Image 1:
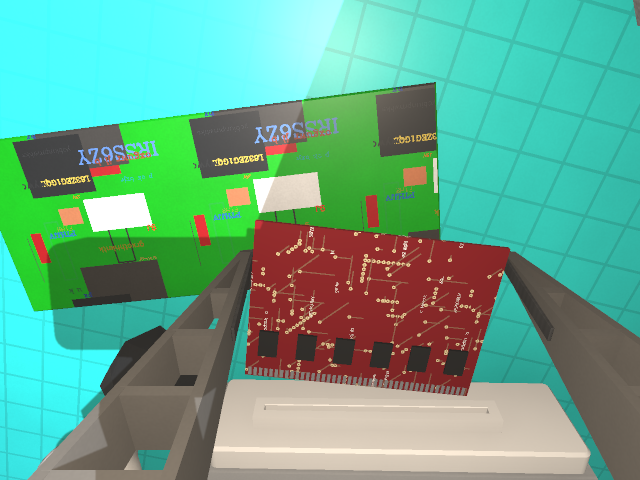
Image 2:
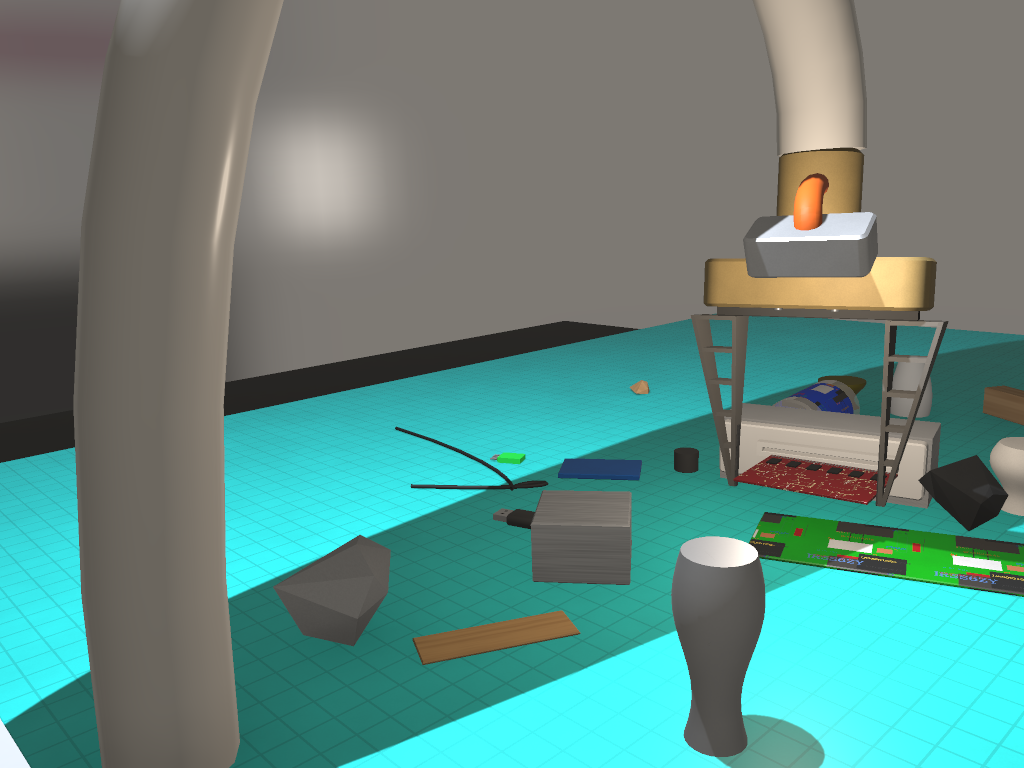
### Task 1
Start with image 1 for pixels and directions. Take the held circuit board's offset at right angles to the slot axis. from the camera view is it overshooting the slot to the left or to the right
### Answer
to the left
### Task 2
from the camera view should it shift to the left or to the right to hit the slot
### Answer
to the right
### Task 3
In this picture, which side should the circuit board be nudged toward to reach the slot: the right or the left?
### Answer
It should be nudged toward the right.
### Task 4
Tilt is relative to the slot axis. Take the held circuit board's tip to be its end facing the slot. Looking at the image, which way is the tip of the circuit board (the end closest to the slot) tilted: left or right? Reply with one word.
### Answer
left
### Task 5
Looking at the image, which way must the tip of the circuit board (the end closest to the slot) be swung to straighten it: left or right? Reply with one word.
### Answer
right
